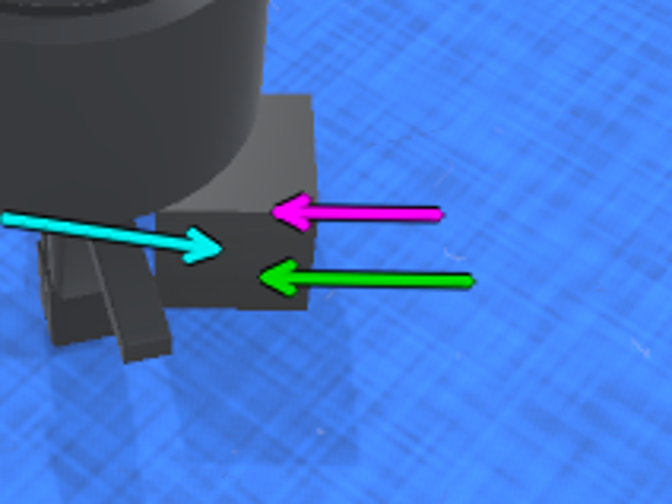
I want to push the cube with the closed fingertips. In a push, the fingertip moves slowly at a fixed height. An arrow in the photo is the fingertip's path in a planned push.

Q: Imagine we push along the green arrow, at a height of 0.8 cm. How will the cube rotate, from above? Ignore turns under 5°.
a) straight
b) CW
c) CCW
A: b
